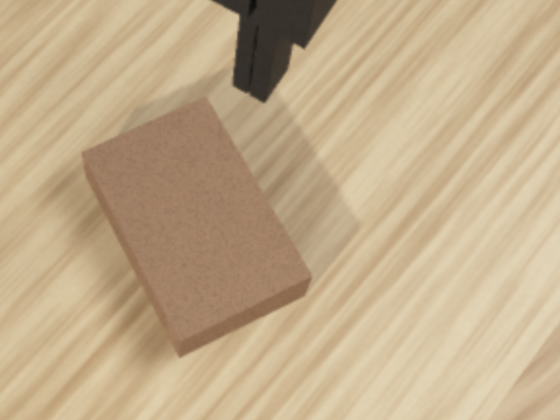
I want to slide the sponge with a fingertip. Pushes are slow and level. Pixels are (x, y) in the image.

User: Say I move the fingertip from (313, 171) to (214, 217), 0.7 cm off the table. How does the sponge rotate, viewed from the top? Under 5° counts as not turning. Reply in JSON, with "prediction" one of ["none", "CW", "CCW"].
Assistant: {"prediction": "none"}
